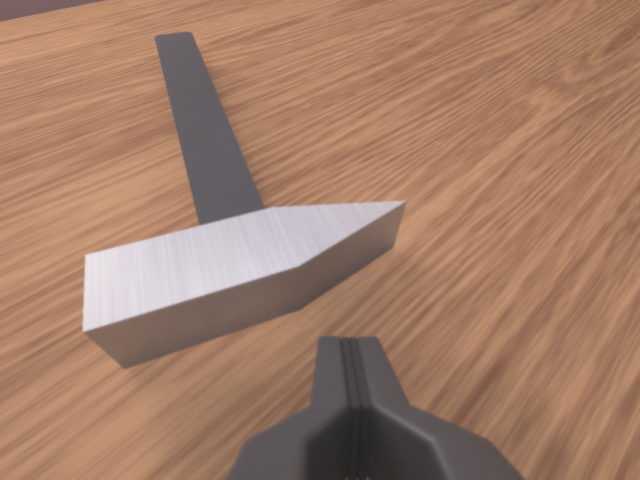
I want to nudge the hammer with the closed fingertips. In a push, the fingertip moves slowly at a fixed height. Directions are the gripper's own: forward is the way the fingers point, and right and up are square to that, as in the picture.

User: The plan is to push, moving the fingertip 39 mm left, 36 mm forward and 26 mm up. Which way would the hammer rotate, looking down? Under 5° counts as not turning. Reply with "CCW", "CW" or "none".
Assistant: none
